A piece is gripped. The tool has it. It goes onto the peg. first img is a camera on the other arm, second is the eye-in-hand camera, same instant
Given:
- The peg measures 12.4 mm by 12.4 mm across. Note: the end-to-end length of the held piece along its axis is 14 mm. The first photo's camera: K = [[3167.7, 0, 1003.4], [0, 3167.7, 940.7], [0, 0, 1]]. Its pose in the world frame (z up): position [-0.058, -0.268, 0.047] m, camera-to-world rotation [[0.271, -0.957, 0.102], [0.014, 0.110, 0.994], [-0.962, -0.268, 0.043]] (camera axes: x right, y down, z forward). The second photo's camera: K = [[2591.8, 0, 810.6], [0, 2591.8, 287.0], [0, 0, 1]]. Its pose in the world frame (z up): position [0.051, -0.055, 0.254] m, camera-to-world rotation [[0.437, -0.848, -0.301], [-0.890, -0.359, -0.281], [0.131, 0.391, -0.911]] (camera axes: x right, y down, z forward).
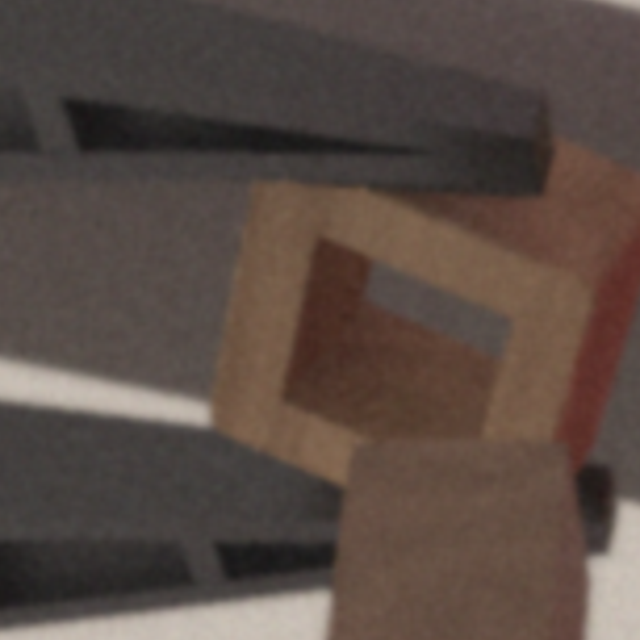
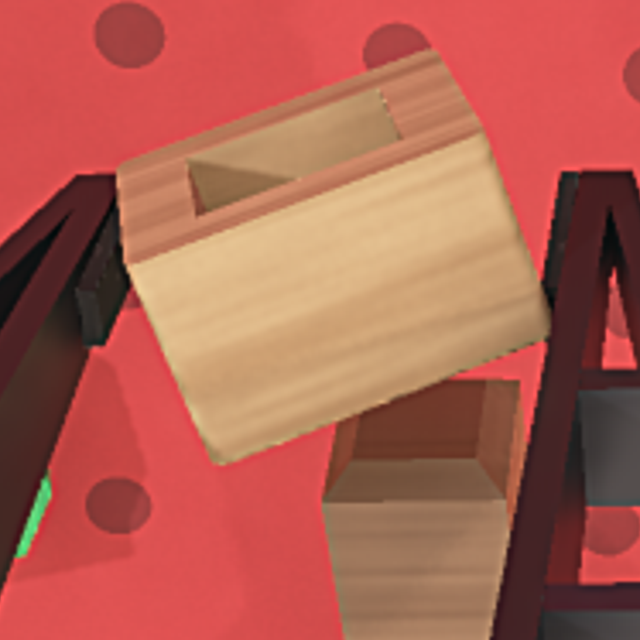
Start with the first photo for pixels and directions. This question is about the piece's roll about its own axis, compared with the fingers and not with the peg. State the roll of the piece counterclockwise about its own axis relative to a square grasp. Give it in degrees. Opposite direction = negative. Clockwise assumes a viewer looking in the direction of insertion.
+16
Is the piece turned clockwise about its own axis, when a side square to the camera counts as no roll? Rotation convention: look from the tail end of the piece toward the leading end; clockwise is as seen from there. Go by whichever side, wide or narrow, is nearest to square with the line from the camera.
yes
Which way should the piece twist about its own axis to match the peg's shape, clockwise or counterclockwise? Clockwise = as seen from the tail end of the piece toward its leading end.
clockwise
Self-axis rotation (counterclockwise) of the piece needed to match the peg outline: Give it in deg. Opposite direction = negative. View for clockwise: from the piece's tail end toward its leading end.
-18
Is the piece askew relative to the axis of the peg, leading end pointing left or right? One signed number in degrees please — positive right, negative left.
-18
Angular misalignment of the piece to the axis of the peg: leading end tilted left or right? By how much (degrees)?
left, 18°
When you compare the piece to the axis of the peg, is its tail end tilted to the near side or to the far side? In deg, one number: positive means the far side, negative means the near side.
+13
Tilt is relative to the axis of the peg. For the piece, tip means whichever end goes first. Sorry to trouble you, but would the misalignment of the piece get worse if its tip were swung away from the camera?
No
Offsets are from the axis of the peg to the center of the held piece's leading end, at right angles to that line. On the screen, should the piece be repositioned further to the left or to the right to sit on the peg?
It should be repositioned further to the right.
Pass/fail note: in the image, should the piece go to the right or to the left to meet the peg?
To the right
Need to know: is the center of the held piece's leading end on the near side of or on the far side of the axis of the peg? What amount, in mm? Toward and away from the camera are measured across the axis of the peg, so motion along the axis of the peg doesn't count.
far side, 2.8 mm
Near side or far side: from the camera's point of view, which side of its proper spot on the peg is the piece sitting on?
Far side
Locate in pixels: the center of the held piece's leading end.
(394, 361)
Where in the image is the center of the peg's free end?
(477, 489)
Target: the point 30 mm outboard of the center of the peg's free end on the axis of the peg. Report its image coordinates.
(515, 142)
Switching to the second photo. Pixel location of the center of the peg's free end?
(420, 418)
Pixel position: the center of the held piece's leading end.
(368, 342)
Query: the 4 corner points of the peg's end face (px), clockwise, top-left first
(366, 379), (486, 377), (476, 458), (350, 460)
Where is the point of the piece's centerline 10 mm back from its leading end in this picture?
(312, 201)
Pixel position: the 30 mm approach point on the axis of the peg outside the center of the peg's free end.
(369, 48)
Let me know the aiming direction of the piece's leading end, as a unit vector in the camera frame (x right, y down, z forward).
[0.28, 0.88, 0.38]
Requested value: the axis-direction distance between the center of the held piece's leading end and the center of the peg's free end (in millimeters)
12.0 mm
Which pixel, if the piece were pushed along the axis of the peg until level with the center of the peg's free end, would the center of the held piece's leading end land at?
(389, 481)
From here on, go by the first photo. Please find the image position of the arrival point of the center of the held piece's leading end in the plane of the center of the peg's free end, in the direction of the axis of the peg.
(375, 506)
